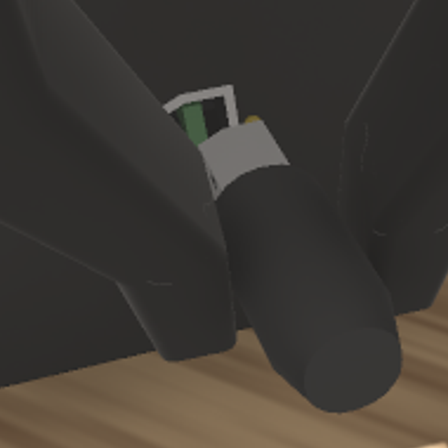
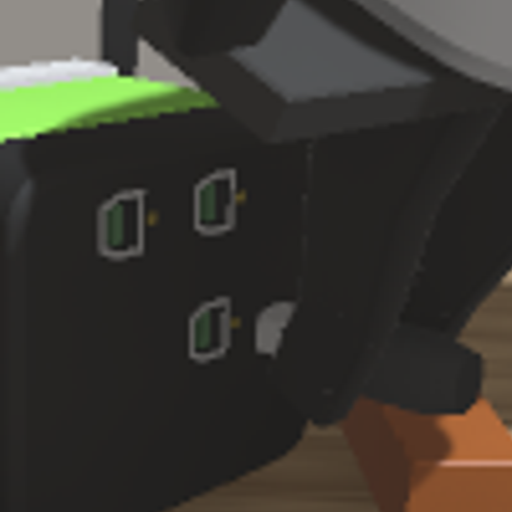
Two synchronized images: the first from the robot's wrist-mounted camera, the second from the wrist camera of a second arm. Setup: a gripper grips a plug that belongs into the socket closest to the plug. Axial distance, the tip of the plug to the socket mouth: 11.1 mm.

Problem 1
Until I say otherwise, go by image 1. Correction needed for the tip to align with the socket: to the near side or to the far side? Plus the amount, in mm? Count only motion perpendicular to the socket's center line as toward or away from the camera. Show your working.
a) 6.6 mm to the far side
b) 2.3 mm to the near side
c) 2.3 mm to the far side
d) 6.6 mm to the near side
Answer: Image 1: tip at (233, 159), socket at (197, 134)
Image 2: tip at (268, 328), socket at (208, 331)
Let g be the gap along the axis, d the offset away from image 1's camera, and s the offset to the right in image 1
s ≈ 2.8 mm
In image 1 it looks 3.7 mm out along the axis: 0.52 g + 0.85 d - 0.02 s = 3.7
In image 2 it looks 9.3 mm out along the axis: 0.79 g + 0.35 d + 0.51 s = 9.3
Solving: g = 11.0 mm, d = -2.3 mm
Answer: c
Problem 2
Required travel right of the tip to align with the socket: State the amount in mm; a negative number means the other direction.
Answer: -2.8
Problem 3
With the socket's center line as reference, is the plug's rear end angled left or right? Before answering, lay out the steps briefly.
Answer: Tip at (233, 159)
30 mm back along its center line: (327, 324)
If it were straight, that would be at (303, 332)
The difference has a component of 25.0 px right
At about 10.8 px/mm, that's 25.0 / 10.8 = 2.3 mm
Its rear end leans asin(2.3 / 30) = 4° that way, so its tip points left
Answer: Right
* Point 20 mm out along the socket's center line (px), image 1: (234, 231)
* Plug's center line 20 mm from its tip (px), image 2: (372, 357)
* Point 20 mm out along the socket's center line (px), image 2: (300, 362)
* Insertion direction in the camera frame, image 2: [-0.70, -0.23, 0.68]
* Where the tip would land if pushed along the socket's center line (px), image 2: (218, 312)
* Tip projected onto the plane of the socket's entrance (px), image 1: (212, 107)
